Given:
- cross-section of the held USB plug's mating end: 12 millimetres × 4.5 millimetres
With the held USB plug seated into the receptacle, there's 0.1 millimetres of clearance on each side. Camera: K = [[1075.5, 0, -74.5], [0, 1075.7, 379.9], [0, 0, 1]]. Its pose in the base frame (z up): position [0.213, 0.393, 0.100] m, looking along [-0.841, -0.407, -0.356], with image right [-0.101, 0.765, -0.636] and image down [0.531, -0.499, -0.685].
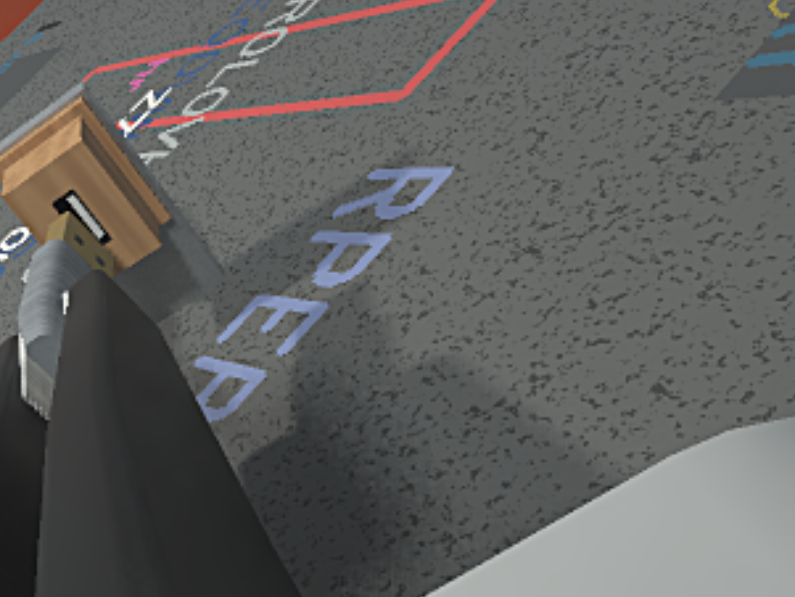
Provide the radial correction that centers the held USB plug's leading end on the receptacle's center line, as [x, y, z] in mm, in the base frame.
[0.0, -0.3, -0.8]
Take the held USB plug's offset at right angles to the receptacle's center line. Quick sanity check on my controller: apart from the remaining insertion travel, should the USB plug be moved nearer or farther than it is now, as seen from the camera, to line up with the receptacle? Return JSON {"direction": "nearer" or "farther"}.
{"direction": "farther"}
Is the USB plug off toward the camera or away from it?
toward
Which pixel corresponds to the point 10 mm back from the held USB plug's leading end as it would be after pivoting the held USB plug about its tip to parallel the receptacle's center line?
(83, 267)
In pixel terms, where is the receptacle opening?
(82, 221)
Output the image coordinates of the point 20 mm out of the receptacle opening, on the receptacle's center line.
(84, 271)
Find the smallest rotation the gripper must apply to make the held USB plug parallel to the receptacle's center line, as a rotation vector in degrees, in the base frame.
[0, 0, 8]
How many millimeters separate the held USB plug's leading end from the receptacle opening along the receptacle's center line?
10.1 mm
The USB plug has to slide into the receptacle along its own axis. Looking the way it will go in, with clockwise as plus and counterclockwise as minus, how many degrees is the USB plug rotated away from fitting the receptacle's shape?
-5.4°
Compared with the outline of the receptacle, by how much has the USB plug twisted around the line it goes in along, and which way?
Anticlockwise, 5.4°.
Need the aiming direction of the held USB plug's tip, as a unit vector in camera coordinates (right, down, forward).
[0.20, -0.59, 0.78]
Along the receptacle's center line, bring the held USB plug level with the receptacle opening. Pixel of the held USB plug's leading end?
(80, 217)
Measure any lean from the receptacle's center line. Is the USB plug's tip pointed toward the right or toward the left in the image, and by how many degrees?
Toward the right, 6.3°
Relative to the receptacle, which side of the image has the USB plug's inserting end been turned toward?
Right
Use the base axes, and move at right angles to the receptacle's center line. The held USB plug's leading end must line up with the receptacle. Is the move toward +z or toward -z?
-z
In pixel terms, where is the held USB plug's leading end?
(82, 241)
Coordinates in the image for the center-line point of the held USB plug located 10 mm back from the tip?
(76, 271)
